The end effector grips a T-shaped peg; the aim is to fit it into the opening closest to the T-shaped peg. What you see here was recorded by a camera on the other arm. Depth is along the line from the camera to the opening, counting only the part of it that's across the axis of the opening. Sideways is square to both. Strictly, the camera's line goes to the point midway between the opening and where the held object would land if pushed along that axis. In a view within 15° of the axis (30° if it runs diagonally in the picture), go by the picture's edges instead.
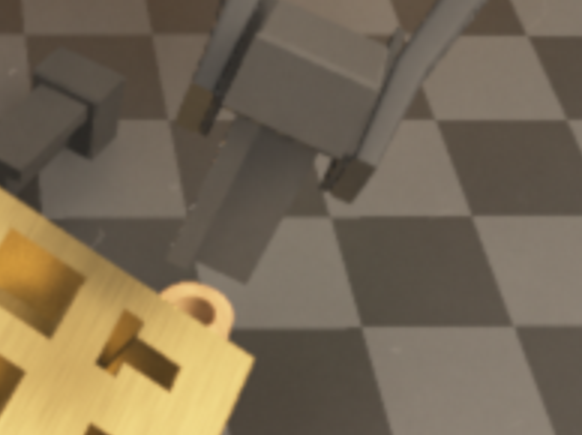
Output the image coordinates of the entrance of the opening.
(143, 357)

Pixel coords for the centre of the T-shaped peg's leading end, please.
(211, 259)

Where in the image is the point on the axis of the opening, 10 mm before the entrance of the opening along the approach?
(161, 338)

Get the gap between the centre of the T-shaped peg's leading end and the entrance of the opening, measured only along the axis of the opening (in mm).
31 mm

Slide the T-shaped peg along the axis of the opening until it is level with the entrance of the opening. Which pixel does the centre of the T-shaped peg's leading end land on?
(150, 324)

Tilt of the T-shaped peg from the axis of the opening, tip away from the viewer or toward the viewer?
toward

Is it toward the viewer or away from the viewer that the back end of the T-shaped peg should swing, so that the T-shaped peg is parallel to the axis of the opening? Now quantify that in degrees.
toward, 16°

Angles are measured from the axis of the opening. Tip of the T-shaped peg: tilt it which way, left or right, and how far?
14° to the left

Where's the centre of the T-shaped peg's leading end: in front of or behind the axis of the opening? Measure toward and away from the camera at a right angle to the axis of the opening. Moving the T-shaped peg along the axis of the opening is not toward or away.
behind

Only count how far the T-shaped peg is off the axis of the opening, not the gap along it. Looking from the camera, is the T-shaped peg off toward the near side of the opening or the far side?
Far side
